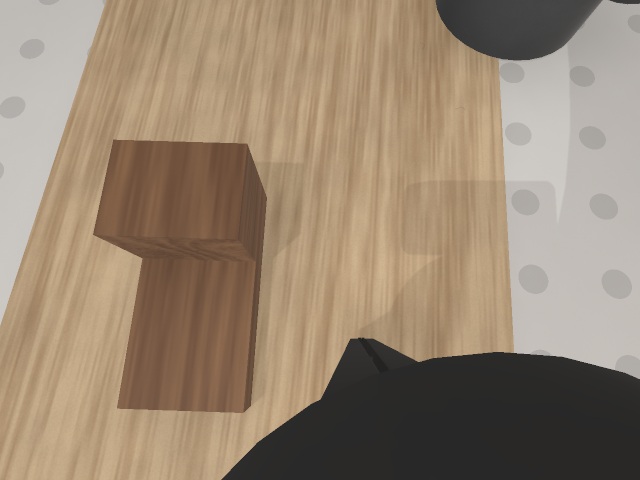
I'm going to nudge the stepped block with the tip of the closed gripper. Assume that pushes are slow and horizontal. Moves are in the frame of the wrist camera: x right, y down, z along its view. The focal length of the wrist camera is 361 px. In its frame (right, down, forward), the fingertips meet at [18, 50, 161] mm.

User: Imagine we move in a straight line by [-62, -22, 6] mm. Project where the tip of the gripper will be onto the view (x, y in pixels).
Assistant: [225, 300]

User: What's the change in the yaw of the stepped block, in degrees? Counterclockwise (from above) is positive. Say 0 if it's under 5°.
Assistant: -13

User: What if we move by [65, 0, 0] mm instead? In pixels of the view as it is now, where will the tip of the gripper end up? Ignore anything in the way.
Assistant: [506, 351]

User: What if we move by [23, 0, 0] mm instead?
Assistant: [413, 351]

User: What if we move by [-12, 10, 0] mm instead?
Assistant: [333, 373]

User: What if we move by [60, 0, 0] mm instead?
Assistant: [495, 351]
